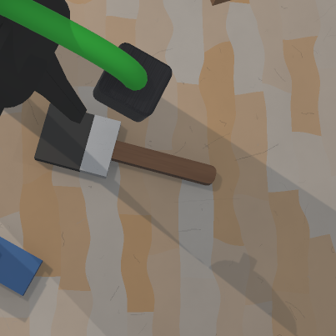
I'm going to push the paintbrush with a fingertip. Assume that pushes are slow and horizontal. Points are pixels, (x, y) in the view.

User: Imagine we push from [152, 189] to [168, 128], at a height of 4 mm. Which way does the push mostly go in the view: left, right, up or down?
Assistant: up

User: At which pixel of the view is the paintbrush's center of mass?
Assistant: [108, 149]

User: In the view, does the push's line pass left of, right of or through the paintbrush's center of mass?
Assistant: Right of it

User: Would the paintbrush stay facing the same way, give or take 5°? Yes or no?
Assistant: No
